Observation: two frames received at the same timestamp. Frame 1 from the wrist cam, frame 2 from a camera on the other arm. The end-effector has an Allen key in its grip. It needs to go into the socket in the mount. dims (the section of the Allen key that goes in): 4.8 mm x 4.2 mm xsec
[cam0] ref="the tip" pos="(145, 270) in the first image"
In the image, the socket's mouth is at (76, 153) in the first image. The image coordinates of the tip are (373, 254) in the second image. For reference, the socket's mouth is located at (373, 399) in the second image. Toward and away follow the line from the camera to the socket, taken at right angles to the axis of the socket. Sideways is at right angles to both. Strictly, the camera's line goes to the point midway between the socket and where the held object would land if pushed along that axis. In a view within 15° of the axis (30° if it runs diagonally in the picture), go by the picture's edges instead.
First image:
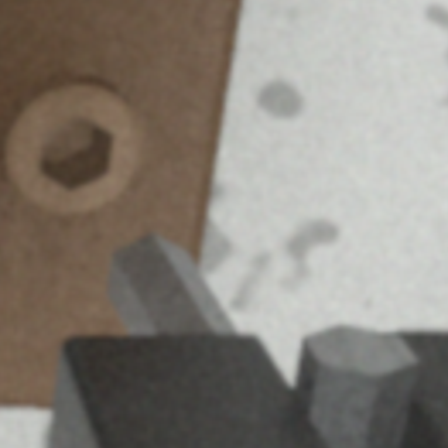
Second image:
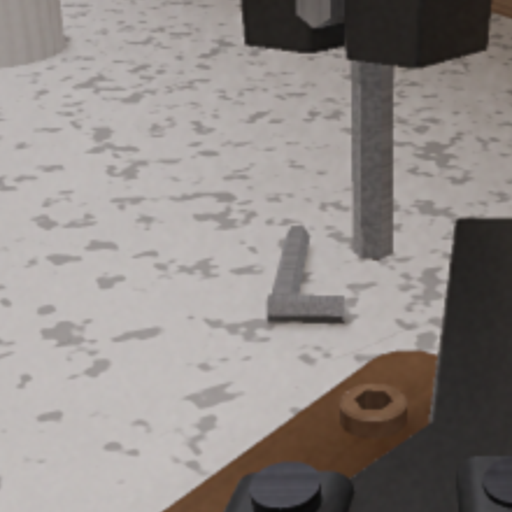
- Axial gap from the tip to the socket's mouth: 20.6 mm
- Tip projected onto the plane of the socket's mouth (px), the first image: (76, 153)
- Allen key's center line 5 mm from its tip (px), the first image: (169, 310)
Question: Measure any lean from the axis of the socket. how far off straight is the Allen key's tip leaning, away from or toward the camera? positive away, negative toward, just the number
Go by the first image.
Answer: -5°
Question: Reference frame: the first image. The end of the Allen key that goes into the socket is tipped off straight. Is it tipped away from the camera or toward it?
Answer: toward
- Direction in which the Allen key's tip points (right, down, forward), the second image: [-0.04, 0.93, 0.37]
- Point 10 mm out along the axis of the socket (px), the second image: (373, 331)
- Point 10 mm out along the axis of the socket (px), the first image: (107, 206)
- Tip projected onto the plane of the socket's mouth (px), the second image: (373, 399)
